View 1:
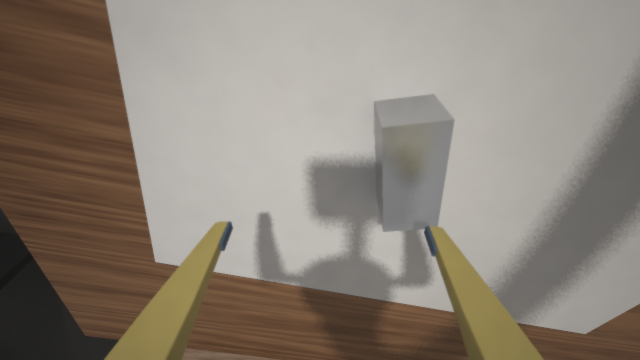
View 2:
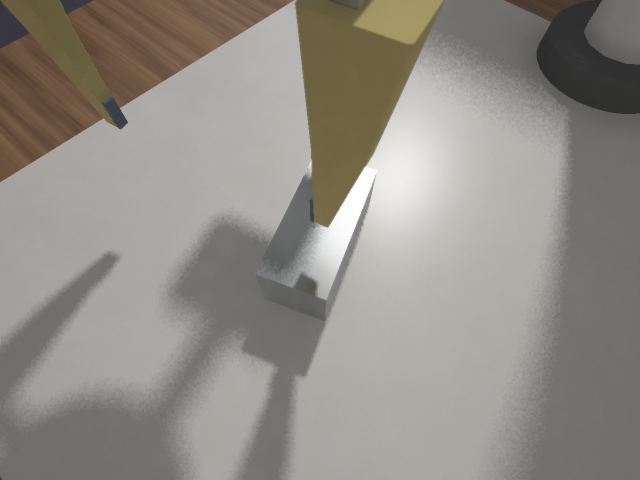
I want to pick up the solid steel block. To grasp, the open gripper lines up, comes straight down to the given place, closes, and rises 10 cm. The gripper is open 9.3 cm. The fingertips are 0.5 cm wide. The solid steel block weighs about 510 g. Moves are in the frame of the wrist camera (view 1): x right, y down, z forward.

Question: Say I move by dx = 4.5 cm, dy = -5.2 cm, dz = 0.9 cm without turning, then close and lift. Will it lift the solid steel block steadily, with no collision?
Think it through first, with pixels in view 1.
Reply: Open fingertips: [324, 122] and [506, 124]
Their height above the table: 1.2 cm
Way in: clear.
The fingers overlap it by 1.9 cm from their tips.
Width at the pads: 3.1 cm
Once gripped, the pads press on it about 5° from head-on.
Weight: about 510 g
Center of mass: [406, 167], 2.5 cm horizontally from the middle of where it's gripped
The pads can hold that.
Answer: Yes

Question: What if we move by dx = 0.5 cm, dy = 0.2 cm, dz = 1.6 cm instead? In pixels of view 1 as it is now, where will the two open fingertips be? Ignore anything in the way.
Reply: [250, 222] and [422, 226]

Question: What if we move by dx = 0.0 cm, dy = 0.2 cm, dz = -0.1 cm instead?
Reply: [231, 229] and [425, 234]
